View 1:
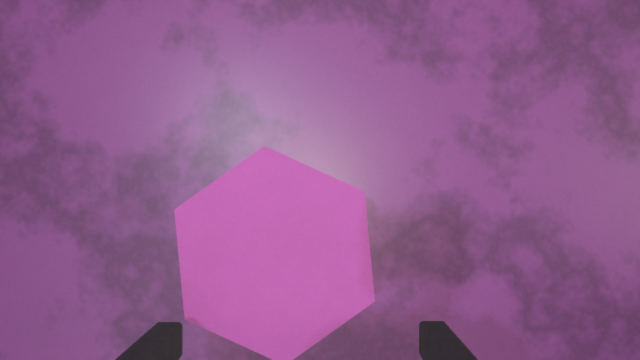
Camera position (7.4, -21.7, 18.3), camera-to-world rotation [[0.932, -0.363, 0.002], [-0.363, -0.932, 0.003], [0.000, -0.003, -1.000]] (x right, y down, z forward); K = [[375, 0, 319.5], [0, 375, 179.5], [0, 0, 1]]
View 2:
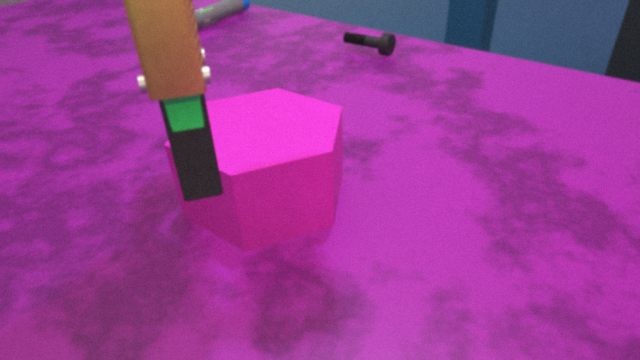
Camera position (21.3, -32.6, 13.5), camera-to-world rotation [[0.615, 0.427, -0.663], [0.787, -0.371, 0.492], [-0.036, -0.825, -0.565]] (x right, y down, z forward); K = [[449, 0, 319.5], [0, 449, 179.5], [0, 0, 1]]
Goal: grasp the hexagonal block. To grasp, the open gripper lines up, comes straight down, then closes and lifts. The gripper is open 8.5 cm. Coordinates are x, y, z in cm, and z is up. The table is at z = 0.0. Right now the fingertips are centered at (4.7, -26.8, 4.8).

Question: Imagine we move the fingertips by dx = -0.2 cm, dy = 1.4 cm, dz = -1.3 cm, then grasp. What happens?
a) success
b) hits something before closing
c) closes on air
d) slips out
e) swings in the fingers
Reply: a

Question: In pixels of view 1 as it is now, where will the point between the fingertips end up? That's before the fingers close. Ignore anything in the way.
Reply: (283, 293)

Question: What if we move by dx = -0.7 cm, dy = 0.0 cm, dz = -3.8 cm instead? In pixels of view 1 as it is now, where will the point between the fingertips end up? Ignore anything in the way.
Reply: (291, 309)

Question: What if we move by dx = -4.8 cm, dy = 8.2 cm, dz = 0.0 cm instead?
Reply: (93, 175)
